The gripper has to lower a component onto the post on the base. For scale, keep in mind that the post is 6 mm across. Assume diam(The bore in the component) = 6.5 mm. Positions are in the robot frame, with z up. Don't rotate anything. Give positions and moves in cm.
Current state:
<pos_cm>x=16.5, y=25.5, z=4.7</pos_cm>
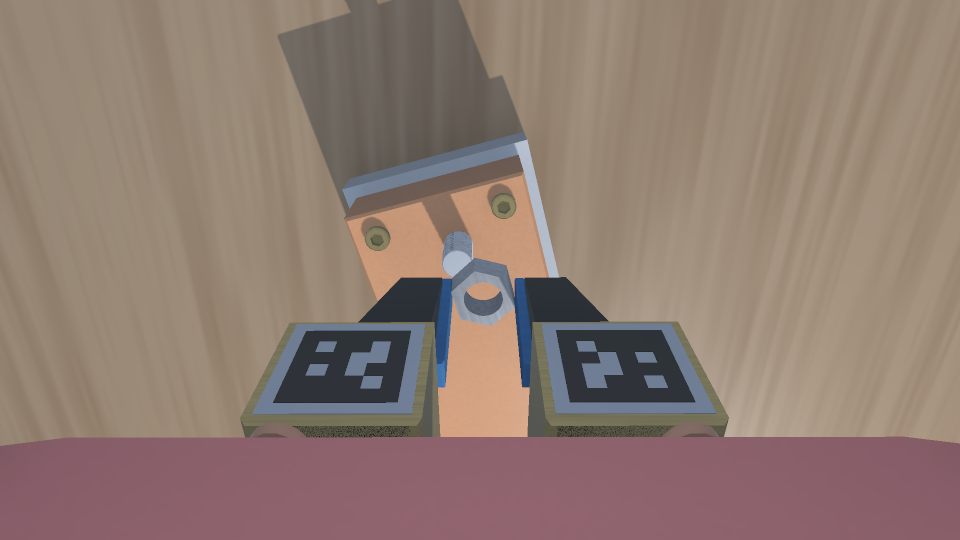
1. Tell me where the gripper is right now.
x=16.5, y=25.5, z=4.7
